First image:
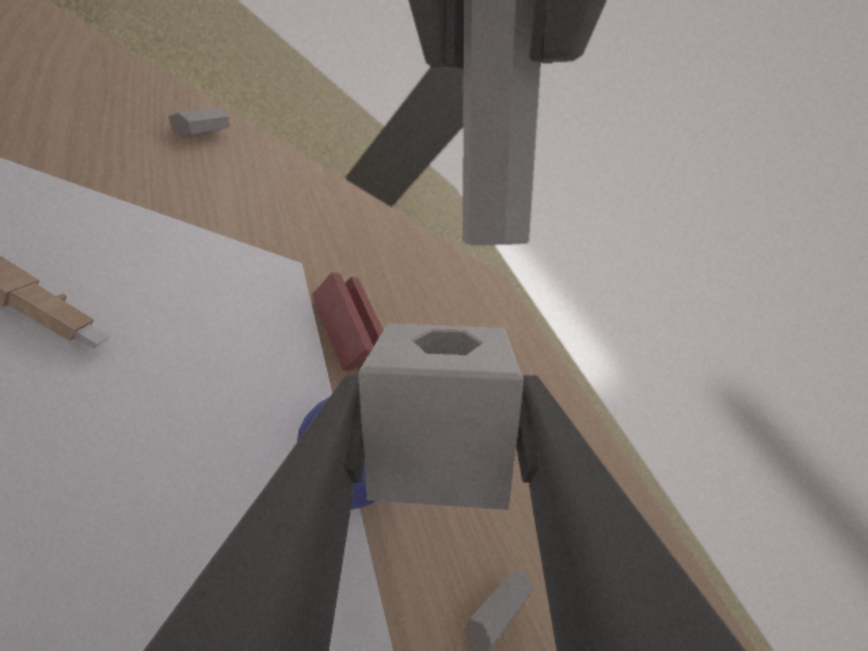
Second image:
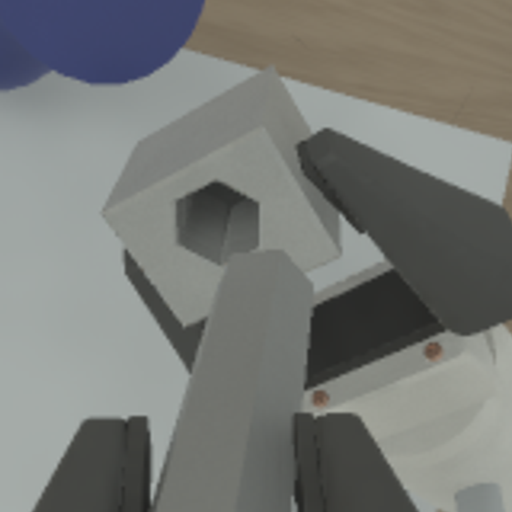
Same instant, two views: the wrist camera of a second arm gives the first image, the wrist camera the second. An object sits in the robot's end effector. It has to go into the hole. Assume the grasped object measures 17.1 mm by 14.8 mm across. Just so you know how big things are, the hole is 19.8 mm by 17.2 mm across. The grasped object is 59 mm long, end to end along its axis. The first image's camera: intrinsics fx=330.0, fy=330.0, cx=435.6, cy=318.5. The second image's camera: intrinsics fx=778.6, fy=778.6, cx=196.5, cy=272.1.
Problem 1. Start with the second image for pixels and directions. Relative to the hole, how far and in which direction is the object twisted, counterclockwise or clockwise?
It's twisted 20° clockwise.
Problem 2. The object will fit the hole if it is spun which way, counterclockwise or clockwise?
counterclockwise
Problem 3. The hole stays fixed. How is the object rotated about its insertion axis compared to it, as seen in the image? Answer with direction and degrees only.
clockwise 20 degrees
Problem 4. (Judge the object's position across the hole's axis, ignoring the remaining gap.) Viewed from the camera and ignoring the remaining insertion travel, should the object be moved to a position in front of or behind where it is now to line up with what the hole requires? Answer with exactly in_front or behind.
behind
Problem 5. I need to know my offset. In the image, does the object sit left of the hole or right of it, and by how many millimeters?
Right of it, 10.4 mm
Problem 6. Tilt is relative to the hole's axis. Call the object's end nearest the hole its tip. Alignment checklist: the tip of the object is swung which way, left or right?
right
